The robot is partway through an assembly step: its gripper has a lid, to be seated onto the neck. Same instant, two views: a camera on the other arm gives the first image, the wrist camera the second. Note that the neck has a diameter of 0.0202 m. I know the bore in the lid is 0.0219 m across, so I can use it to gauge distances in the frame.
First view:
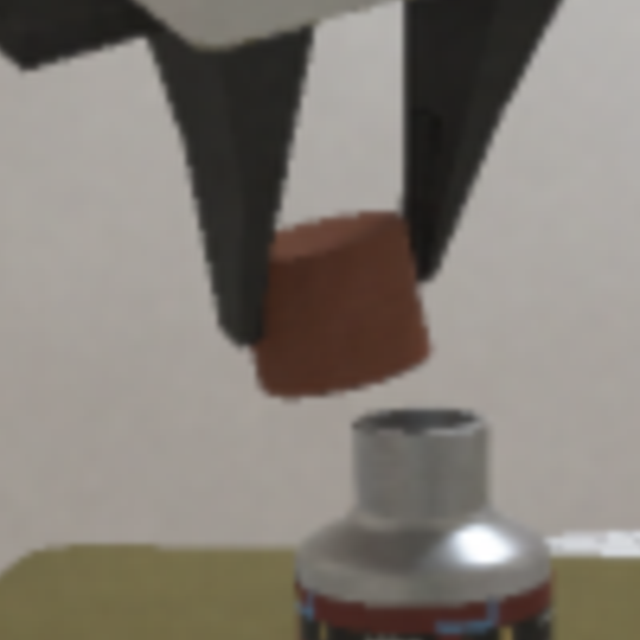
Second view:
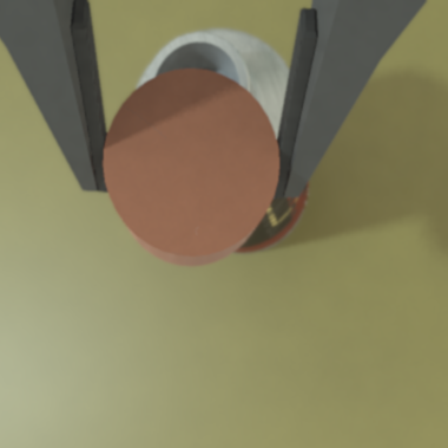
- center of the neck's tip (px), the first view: (420, 419)
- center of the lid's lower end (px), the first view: (346, 370)
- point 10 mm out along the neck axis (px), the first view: (419, 352)
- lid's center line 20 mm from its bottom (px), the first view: (317, 244)
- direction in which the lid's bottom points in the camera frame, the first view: [0.21, 0.91, 0.36]
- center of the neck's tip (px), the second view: (195, 89)
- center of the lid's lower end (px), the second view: (190, 190)
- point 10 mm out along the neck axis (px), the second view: (185, 68)
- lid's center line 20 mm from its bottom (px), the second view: (191, 166)
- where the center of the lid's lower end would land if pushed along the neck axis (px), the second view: (195, 196)
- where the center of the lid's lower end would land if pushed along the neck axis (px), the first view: (347, 402)
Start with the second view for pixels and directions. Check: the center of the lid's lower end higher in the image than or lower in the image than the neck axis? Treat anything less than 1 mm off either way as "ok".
lower
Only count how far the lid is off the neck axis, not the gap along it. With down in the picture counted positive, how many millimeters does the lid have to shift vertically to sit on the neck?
-18.9 mm
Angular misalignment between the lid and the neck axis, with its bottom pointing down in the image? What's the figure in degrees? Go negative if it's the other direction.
-2.5
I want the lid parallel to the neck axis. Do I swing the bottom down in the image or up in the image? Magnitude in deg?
down, 2.5 degrees
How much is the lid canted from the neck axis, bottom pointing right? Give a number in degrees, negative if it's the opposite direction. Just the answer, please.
-11.3
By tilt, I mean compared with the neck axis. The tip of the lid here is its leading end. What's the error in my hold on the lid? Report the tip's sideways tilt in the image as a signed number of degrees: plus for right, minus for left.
-11.3°
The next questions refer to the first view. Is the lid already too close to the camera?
No
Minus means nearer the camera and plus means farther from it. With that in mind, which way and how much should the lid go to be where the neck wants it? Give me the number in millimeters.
-15.5 mm
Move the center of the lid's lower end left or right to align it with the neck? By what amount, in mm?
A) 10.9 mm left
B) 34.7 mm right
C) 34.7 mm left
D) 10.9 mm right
D
